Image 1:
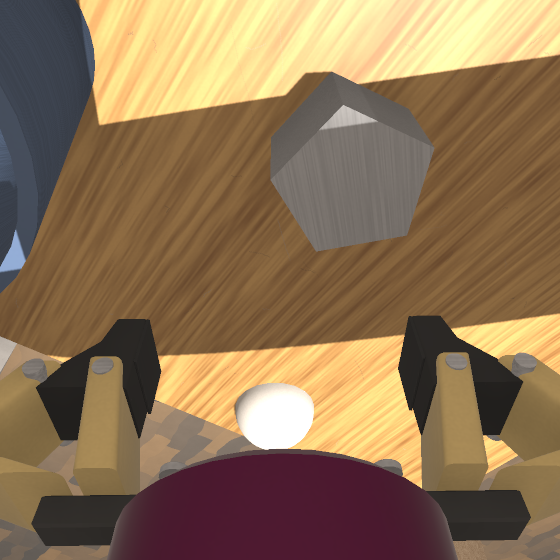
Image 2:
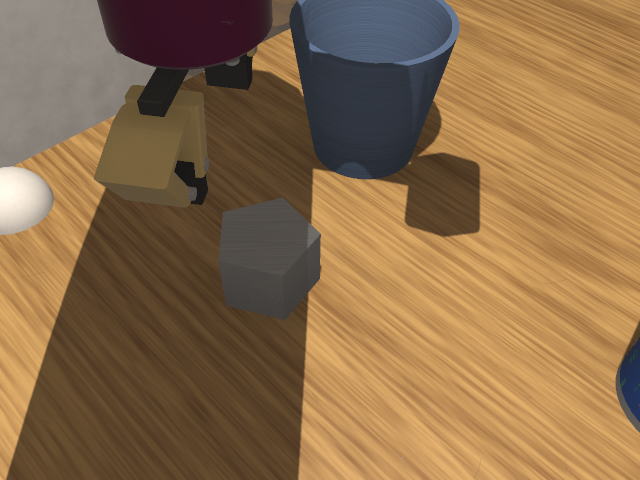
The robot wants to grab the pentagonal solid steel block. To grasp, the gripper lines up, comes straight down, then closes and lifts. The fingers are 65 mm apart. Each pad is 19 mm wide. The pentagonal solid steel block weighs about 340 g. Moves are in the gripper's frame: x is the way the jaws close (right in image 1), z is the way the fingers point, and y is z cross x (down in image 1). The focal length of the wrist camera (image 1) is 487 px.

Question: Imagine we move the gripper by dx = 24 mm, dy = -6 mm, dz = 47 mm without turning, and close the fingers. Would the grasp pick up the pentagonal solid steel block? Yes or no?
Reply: Yes

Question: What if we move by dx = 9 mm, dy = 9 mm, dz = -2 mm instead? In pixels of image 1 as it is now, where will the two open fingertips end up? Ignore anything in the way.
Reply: (194, 375) and (434, 372)

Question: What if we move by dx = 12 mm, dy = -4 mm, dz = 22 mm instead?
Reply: (207, 280) and (428, 278)

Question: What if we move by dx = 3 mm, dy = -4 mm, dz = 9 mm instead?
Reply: (169, 312) and (407, 310)

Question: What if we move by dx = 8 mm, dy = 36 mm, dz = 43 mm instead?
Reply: (214, 332) and (386, 330)

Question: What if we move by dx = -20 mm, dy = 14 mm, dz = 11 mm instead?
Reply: (103, 356) and (321, 353)

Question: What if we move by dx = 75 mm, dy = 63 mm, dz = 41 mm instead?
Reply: (384, 381) and (542, 379)
